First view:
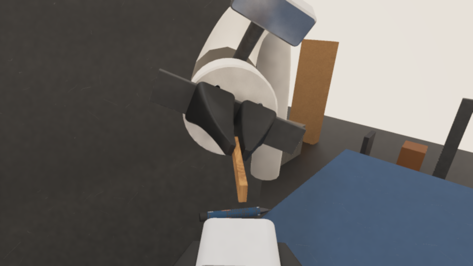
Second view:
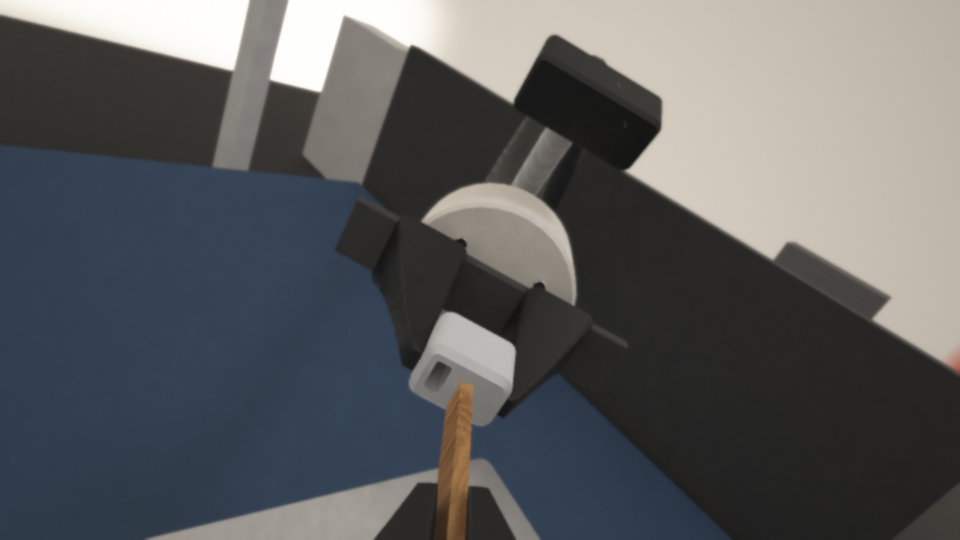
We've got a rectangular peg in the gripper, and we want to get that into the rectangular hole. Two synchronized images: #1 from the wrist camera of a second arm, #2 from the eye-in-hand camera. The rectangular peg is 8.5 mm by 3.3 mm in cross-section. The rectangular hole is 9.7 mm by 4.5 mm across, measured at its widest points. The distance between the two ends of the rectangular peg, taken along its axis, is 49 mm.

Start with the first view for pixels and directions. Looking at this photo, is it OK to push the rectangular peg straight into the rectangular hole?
Not yet. Swing the rectangular peg's back end 6° right, pivoting on its leading end. Turn it 3° clockwise, as seen from its back end. Shift the rectangular peg 4.8 mm right and 7.9 mm away from the camera. Then push it straight in.
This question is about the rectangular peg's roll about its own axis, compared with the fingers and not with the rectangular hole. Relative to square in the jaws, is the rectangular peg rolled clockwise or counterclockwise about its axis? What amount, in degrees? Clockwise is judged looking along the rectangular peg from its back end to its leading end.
21° clockwise
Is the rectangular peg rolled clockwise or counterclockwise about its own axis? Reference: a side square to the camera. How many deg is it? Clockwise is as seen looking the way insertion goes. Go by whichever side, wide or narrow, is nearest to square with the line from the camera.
12° counterclockwise
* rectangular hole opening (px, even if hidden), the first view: [256, 233]
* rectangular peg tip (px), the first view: [243, 193]
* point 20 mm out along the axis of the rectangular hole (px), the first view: [254, 200]
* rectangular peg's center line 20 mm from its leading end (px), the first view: [238, 168]
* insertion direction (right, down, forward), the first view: [-0.02, 0.39, -0.92]
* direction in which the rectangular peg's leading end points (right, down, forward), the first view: [0.08, 0.39, -0.92]
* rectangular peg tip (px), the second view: [459, 396]
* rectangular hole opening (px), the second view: [437, 377]
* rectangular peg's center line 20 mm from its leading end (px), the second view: [454, 458]
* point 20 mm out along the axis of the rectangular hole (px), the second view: [420, 425]
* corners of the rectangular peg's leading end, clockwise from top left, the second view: [460, 380], [473, 385], [458, 412], [446, 407]
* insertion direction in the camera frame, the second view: [0.11, -0.35, 0.93]
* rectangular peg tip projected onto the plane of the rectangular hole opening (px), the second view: [467, 365]
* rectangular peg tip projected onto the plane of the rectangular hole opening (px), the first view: [243, 217]
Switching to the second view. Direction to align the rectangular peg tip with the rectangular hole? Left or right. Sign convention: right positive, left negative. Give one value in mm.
-6.8
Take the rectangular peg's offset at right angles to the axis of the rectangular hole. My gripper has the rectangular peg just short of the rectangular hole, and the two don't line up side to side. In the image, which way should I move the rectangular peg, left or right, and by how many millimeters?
Left, 6.8 mm
